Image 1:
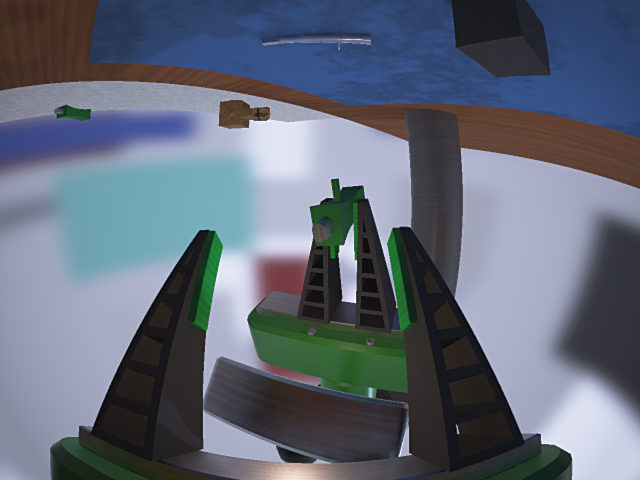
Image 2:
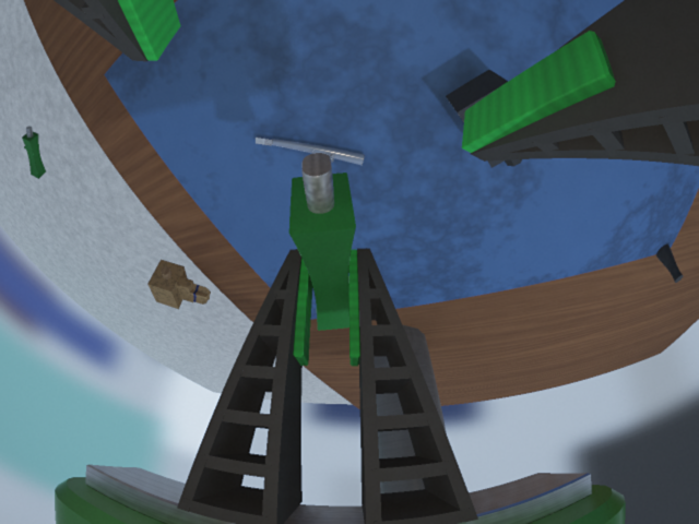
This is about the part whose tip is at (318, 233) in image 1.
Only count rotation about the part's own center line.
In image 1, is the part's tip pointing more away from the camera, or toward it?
Toward
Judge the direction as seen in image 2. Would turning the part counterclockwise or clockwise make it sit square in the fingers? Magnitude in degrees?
5 deg clockwise
